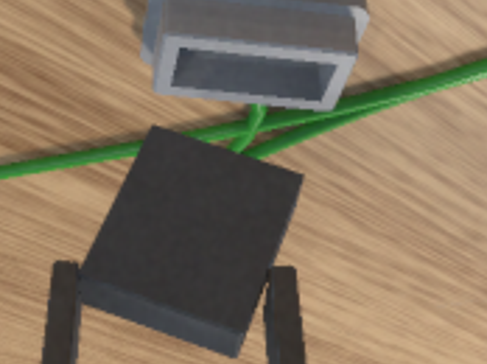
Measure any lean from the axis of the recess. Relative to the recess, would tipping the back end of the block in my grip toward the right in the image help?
Yes
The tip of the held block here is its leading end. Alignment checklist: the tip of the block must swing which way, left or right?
left
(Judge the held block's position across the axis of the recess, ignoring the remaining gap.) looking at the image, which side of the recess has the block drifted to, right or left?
left
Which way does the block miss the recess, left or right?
left
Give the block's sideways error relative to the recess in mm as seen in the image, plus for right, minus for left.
-4.2 mm
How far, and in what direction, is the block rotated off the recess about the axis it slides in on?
7 degrees counterclockwise
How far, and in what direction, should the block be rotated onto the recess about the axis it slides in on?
7 degrees clockwise
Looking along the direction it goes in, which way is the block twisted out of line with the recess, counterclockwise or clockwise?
It's twisted 7° counterclockwise out of line.
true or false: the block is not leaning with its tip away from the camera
false
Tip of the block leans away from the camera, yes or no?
Yes
